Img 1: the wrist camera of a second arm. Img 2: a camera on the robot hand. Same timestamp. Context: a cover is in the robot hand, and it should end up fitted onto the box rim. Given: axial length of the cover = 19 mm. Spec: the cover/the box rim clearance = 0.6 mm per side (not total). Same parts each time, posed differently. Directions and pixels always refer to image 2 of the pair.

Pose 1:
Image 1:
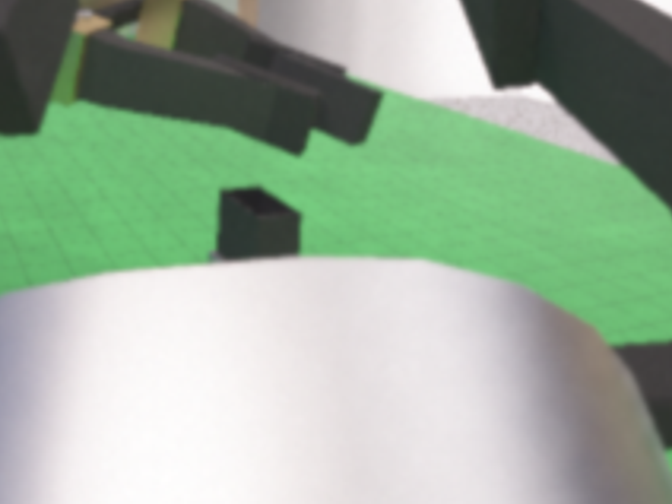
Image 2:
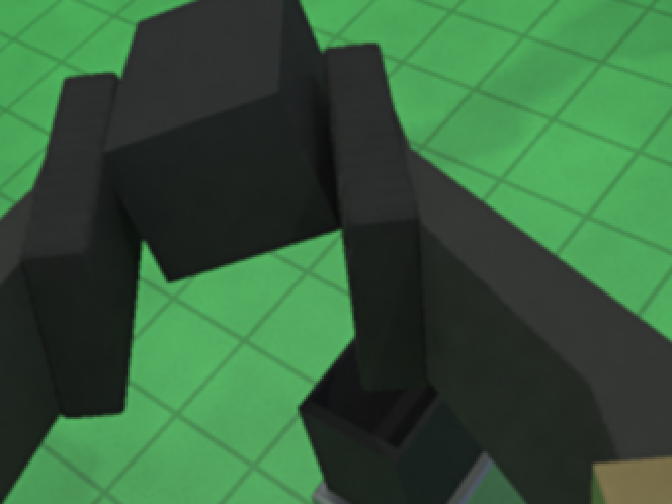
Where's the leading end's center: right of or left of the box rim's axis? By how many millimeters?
12.6 mm left

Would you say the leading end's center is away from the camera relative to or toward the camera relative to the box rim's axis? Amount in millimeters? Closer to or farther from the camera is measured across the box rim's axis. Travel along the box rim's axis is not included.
14.0 mm away

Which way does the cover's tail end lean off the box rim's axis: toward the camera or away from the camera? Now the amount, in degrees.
17 degrees away

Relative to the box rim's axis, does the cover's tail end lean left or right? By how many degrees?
7 degrees left

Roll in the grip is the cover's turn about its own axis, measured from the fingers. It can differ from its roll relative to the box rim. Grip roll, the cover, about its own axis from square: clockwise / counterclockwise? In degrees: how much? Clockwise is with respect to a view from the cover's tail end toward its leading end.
3 degrees clockwise

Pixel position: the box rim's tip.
(410, 349)

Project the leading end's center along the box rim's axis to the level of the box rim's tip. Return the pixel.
(297, 294)

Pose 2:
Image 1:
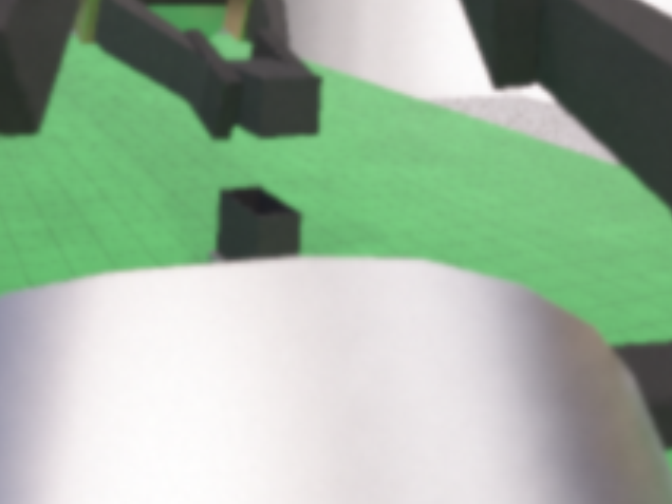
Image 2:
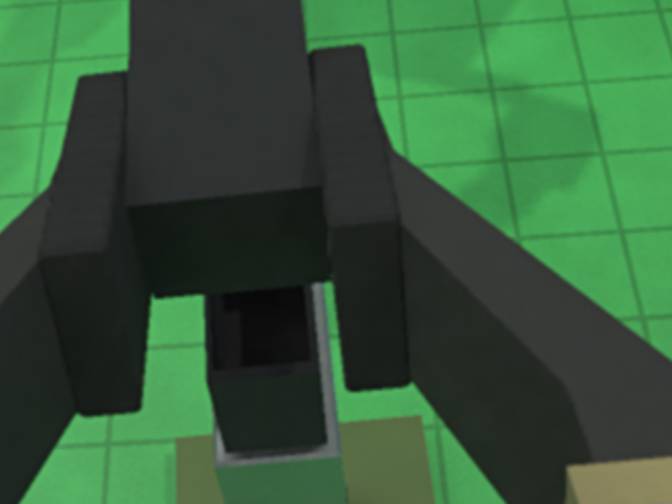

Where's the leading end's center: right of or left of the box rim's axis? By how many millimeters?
0.0 mm

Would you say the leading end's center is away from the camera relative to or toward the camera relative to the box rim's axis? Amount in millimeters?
0.0 mm

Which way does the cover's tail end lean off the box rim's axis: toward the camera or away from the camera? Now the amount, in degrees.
0 degrees

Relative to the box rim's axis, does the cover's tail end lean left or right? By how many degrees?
0 degrees

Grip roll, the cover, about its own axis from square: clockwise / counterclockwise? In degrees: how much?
0 degrees

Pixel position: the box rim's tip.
(256, 286)

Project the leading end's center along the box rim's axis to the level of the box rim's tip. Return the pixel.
(256, 286)
